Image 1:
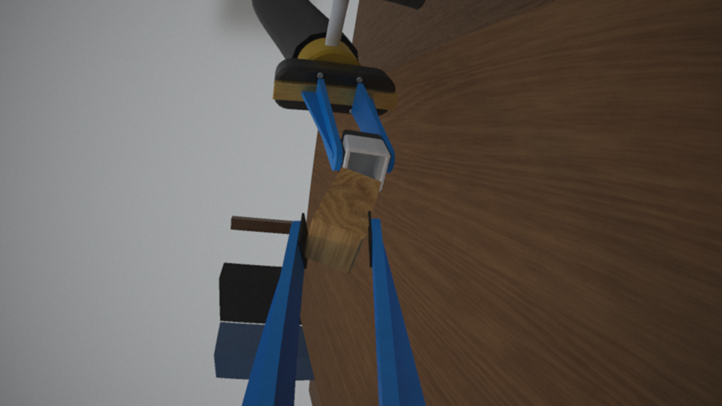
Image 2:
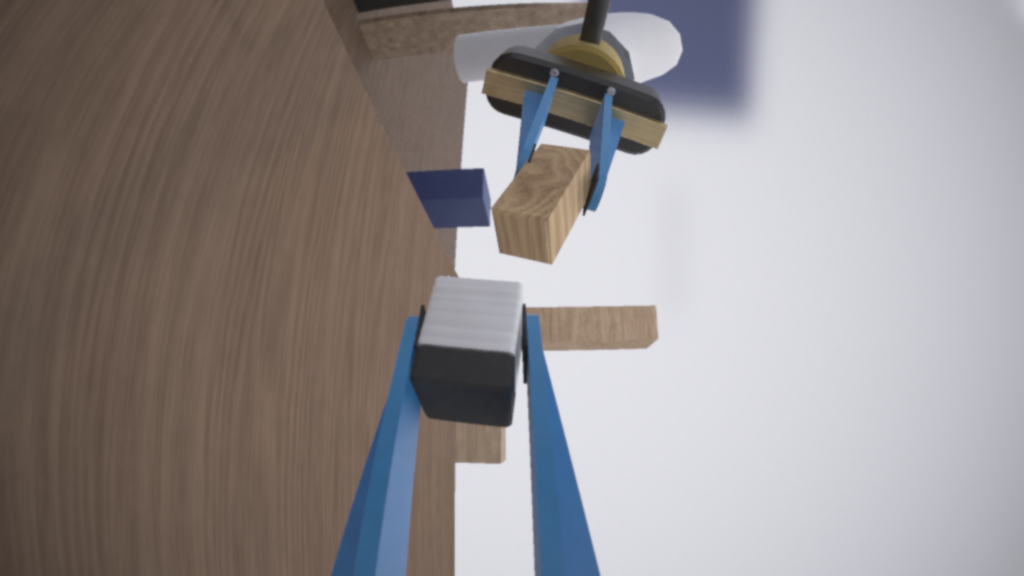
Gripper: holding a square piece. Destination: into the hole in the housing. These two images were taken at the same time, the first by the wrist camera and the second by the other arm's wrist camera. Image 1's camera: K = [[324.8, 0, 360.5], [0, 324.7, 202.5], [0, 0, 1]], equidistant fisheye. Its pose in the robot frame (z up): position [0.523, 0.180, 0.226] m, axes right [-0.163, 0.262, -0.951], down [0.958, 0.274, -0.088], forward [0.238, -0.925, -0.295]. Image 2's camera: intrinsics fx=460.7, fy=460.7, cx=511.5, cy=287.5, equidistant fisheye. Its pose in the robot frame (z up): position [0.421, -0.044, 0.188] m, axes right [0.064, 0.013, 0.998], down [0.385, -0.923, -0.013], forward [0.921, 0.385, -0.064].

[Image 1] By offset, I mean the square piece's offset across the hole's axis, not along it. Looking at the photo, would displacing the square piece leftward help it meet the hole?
No

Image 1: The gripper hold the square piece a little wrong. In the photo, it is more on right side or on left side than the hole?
Left side

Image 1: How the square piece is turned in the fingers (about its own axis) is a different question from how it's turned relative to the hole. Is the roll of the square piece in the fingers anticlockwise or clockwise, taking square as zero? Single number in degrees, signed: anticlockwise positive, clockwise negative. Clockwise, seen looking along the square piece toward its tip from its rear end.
-19

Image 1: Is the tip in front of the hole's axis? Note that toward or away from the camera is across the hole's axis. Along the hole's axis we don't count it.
yes

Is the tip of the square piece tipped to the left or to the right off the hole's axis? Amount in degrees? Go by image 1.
right, 17°

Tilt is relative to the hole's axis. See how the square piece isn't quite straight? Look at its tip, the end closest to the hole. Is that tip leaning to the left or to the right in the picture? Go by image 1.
Right

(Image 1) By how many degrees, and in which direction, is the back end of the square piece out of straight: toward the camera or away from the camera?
5°, toward the camera

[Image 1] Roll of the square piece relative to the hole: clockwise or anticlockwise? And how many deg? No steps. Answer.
clockwise, 6°

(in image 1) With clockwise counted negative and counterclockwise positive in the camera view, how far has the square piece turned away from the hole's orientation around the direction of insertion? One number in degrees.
-6°
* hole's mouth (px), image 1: (365, 170)
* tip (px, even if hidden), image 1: (355, 190)
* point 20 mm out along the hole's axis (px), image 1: (370, 187)
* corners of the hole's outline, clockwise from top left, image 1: (351, 152), (386, 157), (378, 188), (344, 184)
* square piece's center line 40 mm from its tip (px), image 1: (335, 238)
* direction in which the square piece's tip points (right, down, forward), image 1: [0.19, -0.50, 0.85]
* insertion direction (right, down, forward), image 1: [-0.12, -0.52, 0.84]
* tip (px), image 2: (521, 238)
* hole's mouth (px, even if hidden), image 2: (482, 305)
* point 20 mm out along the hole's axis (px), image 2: (491, 256)
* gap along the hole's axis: 27.4 mm
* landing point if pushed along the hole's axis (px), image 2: (511, 304)
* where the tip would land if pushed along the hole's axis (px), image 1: (350, 166)
